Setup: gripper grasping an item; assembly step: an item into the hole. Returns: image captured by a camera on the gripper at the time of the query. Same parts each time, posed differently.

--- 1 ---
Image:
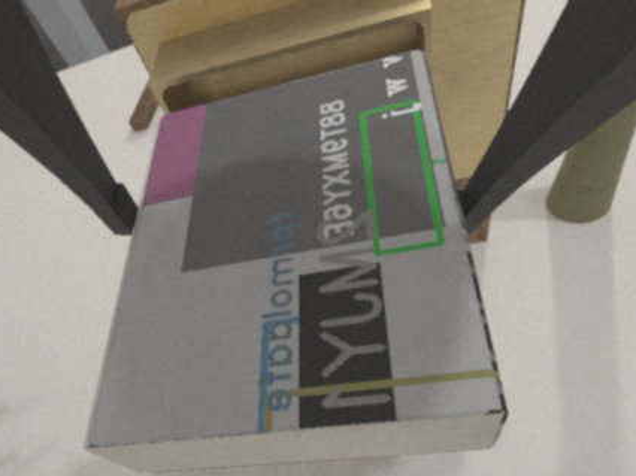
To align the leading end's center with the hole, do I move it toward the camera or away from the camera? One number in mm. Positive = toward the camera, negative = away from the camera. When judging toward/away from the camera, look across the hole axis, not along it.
0.4
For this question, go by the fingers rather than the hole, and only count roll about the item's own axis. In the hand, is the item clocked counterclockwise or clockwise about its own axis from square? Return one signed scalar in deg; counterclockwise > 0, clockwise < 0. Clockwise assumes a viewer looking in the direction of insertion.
16
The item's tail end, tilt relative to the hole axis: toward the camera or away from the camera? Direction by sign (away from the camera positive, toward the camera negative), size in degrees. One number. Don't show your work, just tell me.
0
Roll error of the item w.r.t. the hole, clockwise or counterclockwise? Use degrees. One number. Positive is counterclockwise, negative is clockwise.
0

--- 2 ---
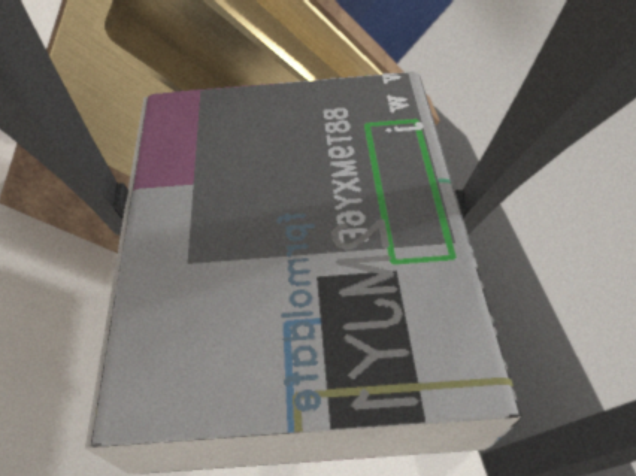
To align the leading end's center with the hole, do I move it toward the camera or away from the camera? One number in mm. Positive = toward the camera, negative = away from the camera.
2.9
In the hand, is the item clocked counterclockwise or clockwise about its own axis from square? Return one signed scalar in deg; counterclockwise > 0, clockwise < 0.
4
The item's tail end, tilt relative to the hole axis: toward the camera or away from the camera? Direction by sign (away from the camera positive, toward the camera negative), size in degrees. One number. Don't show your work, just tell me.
5
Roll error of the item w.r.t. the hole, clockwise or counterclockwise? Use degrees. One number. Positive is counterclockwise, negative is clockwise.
43

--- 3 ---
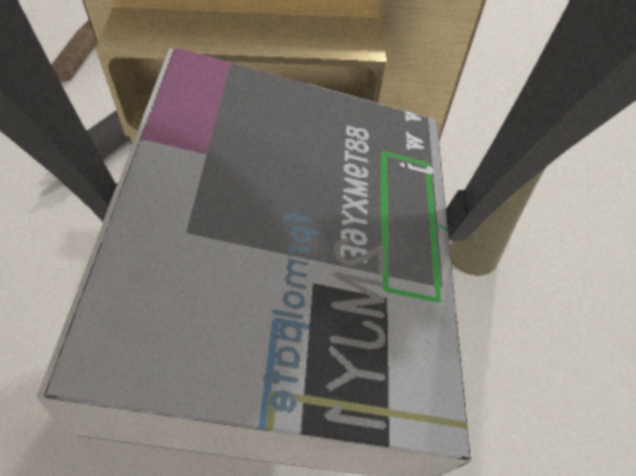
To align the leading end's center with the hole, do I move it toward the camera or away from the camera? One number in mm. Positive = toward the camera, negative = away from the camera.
-3.5
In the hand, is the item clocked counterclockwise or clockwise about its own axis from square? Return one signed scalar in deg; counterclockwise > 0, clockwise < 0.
-11
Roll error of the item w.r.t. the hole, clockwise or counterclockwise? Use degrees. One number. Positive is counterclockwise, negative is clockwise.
-11

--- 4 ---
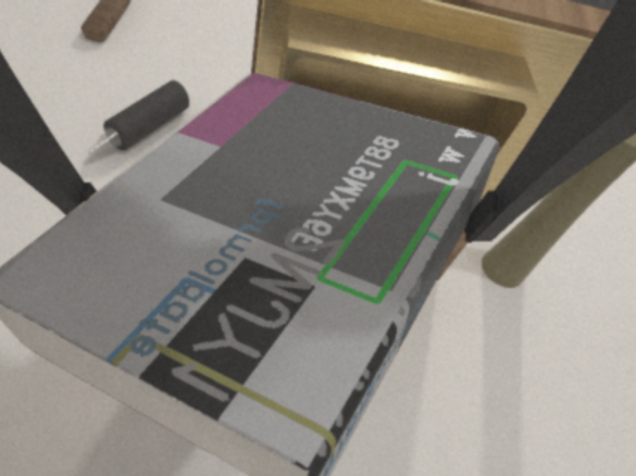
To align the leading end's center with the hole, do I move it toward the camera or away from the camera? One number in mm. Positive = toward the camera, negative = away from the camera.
-10.5
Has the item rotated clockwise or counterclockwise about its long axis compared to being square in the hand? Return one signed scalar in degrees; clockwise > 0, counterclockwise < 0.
-3
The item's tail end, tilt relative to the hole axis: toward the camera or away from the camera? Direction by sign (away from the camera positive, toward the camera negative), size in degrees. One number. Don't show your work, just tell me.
-15
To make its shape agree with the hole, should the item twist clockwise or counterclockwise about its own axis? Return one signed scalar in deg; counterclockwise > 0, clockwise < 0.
-14

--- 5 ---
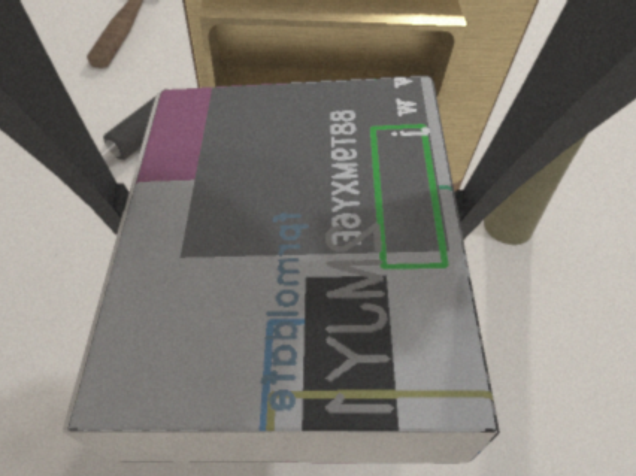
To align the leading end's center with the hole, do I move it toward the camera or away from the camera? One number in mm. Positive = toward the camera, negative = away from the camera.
-3.4
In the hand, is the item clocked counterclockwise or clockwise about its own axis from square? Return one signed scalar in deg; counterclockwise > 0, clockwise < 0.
5
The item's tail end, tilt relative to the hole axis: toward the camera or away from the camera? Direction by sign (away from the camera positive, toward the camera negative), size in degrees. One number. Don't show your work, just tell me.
0
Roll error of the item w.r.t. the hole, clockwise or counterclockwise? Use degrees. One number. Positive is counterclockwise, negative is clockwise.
5

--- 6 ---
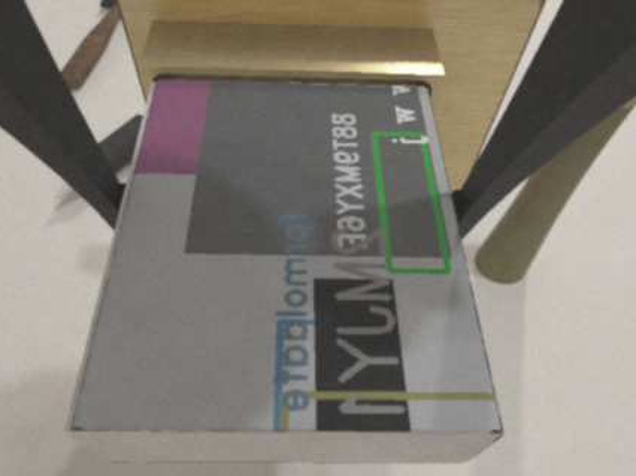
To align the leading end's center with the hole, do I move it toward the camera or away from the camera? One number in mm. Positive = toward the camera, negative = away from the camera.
0.0
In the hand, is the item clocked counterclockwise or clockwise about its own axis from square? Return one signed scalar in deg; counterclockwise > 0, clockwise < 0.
0
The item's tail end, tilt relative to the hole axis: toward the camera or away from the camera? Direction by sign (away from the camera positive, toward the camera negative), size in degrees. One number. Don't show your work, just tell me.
0
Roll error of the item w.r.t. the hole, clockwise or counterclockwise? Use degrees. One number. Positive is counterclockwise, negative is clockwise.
0

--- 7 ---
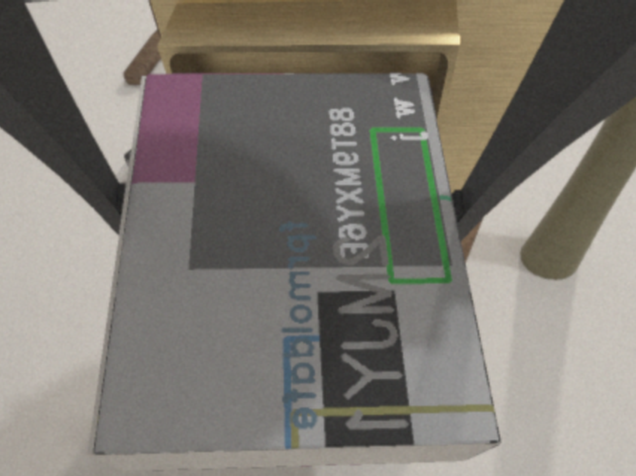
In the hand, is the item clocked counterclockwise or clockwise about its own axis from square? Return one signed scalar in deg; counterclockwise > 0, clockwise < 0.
0
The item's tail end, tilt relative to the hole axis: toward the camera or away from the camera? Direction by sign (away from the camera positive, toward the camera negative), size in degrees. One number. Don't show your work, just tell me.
4
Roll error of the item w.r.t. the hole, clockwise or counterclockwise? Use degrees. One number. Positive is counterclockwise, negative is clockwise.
-5

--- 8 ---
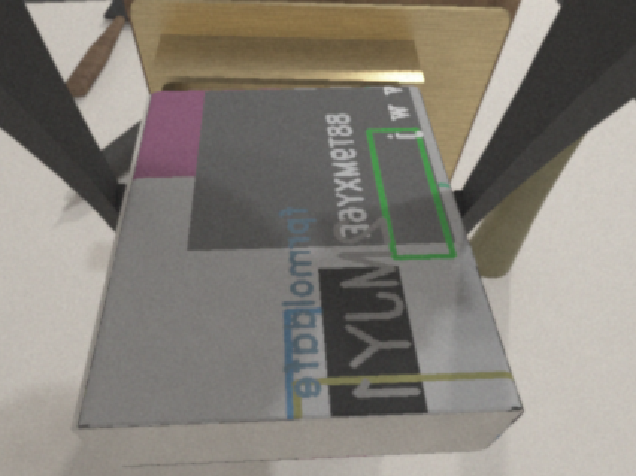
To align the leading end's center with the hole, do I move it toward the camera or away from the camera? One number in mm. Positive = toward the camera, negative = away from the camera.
-6.9
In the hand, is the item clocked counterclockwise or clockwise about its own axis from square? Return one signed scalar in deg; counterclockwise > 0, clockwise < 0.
1
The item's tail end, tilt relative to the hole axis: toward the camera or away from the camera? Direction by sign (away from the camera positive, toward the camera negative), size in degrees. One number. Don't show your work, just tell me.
-3
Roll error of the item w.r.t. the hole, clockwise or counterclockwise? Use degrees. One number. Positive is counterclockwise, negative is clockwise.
1
